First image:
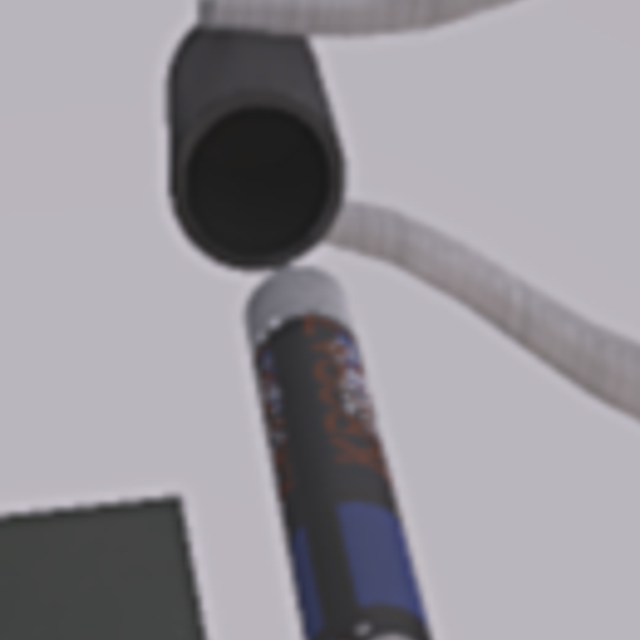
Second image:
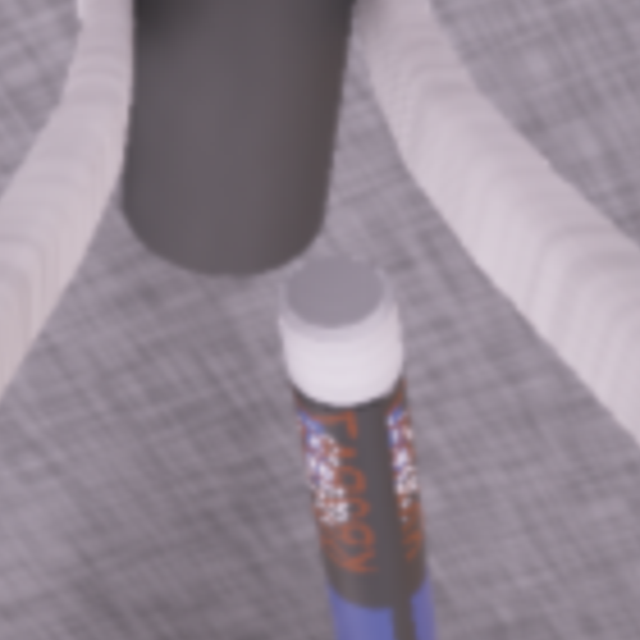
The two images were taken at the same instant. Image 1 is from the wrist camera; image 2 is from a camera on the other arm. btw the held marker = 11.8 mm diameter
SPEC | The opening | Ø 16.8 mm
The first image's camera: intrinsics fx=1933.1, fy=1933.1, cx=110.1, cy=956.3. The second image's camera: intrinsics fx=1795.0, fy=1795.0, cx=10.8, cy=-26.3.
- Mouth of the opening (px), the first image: [257, 183]
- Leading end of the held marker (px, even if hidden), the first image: [294, 309]
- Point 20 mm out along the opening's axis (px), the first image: [265, 238]
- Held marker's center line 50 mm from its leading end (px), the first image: [354, 580]
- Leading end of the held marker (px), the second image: [334, 291]
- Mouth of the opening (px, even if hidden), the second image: [222, 200]
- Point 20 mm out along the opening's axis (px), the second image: [212, 326]
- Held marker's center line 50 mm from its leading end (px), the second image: [379, 586]
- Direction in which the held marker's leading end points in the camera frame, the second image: [-0.21, -0.79, -0.58]
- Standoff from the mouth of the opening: 8.3 mm
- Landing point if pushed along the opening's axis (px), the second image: [342, 236]
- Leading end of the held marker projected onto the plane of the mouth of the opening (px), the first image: [290, 285]
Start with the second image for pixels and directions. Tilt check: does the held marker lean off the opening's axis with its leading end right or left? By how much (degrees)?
Left, 11°
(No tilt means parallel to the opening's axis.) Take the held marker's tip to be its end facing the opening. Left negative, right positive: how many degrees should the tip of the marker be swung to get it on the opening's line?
11°
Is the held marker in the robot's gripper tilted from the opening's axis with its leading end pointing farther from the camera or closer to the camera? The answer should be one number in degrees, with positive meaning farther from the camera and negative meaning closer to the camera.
2
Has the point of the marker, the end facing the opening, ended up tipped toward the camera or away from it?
Away from it
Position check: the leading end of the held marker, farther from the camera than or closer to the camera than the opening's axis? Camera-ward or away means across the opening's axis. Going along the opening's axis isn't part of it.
Closer
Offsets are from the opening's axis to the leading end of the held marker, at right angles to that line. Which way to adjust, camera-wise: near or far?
Far.
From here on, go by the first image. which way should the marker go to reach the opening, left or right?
left
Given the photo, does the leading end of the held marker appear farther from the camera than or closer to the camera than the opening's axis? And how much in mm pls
Farther, 12.1 mm
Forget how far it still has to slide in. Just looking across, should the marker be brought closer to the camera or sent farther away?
closer
